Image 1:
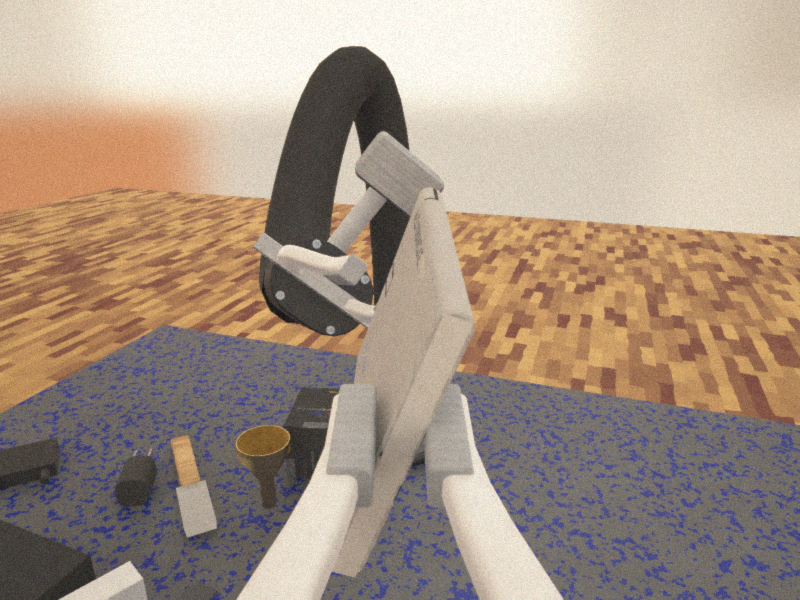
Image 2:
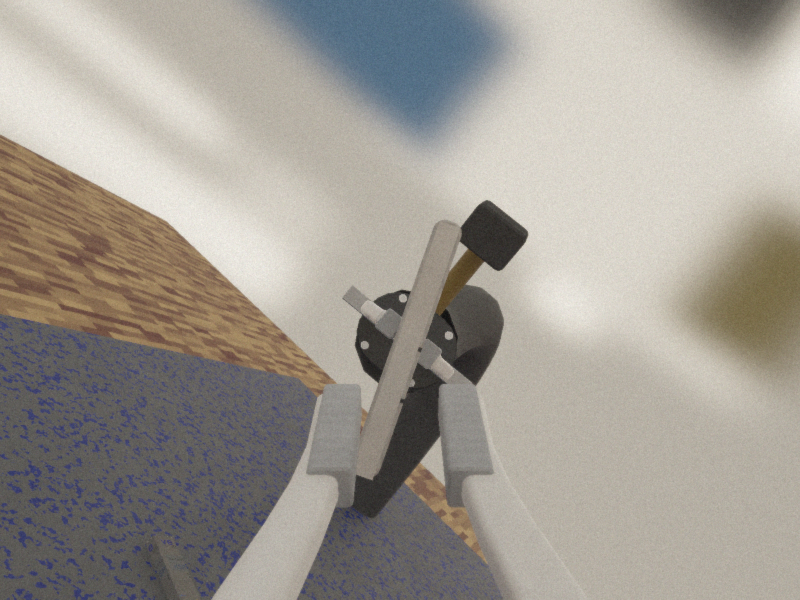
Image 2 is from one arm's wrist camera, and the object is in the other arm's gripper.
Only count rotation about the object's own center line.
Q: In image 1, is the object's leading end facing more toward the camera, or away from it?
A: Away
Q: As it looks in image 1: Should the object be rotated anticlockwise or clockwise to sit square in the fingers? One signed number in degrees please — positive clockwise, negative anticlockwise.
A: -20
